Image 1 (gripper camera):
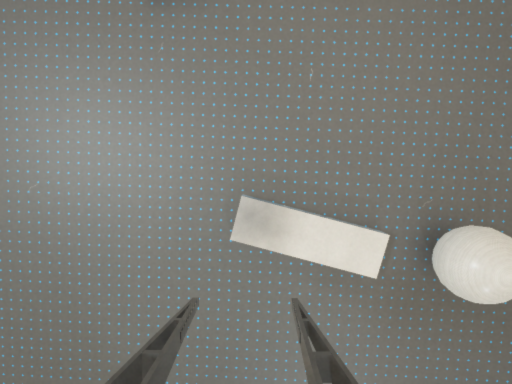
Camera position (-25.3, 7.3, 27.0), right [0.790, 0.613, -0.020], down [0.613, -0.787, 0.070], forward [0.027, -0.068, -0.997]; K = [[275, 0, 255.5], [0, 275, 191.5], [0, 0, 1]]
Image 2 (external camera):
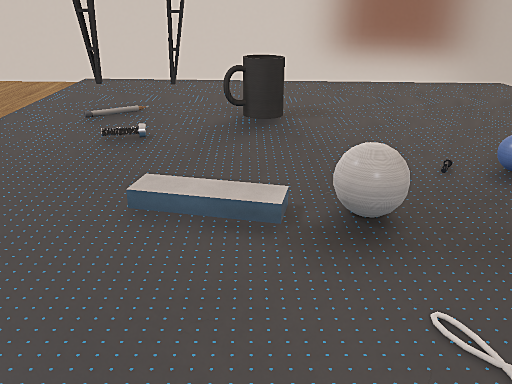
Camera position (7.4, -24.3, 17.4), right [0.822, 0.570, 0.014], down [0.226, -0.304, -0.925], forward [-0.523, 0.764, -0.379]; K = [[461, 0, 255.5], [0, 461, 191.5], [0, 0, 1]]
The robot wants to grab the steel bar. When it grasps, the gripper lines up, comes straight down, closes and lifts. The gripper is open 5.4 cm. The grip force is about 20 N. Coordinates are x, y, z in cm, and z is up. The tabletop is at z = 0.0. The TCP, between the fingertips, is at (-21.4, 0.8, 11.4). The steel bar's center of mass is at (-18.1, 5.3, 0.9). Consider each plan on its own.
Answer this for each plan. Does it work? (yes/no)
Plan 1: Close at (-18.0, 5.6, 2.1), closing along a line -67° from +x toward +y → no
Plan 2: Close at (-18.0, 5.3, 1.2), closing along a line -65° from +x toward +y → yes
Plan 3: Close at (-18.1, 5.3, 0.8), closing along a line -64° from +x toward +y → yes
